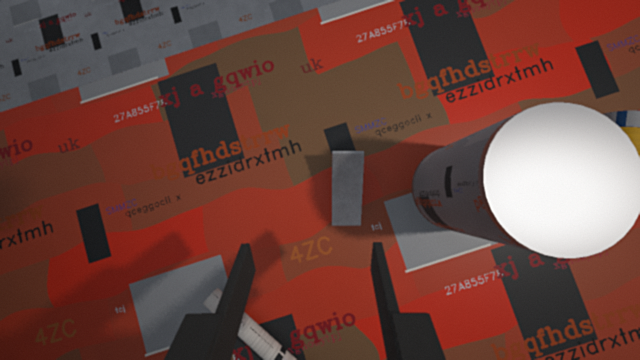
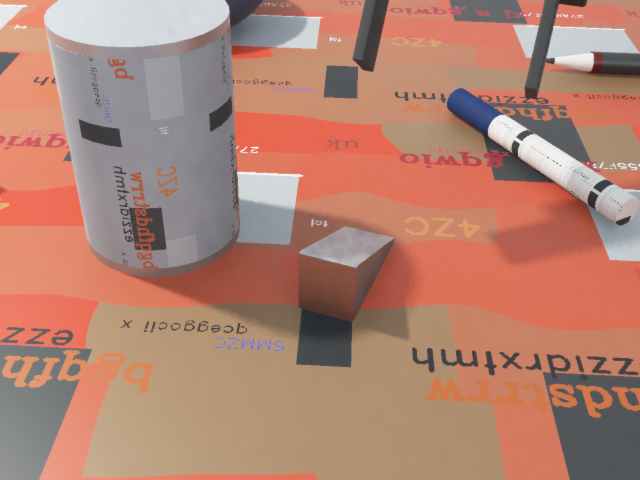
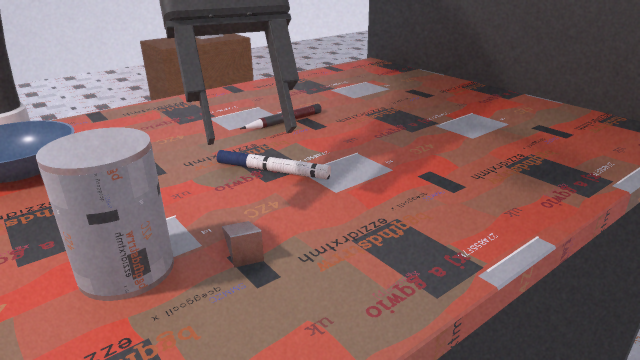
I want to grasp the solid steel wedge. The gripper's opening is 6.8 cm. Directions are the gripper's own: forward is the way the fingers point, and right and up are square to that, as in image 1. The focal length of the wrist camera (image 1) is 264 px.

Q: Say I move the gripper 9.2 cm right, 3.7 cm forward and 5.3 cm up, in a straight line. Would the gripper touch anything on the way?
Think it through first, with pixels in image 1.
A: Path of the gripper's tip: (311, 256) to (467, 142)
Height above the table: 8.4 cm to 8.4 cm
After 5.7 cm, a finger hits the can at (462, 185).
Answer: Yes
